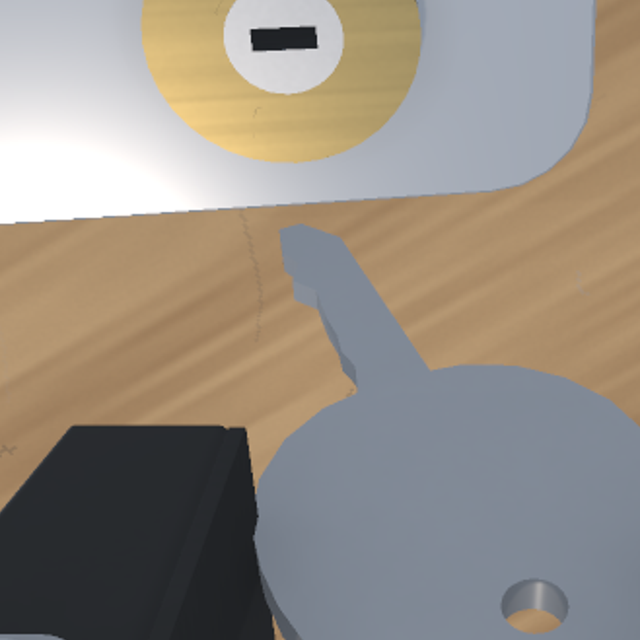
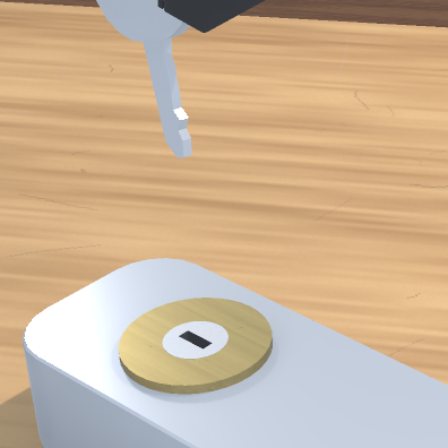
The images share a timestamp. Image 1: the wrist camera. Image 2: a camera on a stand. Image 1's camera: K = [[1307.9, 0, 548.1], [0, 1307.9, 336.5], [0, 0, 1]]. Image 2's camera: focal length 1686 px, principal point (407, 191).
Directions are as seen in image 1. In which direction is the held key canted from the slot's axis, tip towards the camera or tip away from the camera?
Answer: Towards
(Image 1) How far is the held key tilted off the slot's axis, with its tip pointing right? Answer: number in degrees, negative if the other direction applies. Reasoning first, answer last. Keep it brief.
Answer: Tip at (291, 236)
30 mm back along its center line: (447, 483)
If it were straight, that would be at (294, 471)
The difference has a component of 155.5 px right
At about 15.75 px/mm, that's 155.5 / 15.75 = 9.9 mm
Its rear end leans asin(9.9 / 30) = 19° that way, so its tip points left
So: -19
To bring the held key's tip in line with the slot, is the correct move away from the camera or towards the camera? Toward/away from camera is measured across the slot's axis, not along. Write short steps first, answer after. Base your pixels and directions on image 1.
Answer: Image 1: tip at (291, 236), slot at (284, 38)
Image 2: tip at (184, 156), slot at (195, 339)
Let g be the gap along the axis, d the offset away from image 1's camera, and s the offset to the right in image 1
s ≈ 0.4 mm
In image 1 it looks 15.5 mm out along the axis: 0.35 g + 0.94 d = 15.5
In image 2 it looks 32.1 mm out along the axis: 0.83 g + 0.32 d + 0.46 s = 32.1
Solving: g = 37.5 mm, d = 2.5 mm
So: Towards
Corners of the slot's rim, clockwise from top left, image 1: (249, 28), (315, 25), (317, 48), (252, 51)
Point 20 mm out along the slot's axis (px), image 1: (284, 118)
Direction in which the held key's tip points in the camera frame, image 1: [-0.47, -0.59, 0.65]
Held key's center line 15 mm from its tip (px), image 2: (165, 72)
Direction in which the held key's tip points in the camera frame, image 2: [0.19, 0.96, 0.20]
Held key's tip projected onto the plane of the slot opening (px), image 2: (204, 333)
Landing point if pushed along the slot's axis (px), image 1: (288, 60)
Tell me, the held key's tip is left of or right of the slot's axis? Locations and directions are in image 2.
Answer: Right
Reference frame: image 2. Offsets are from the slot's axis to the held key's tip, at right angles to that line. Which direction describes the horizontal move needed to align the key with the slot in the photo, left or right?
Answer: Left
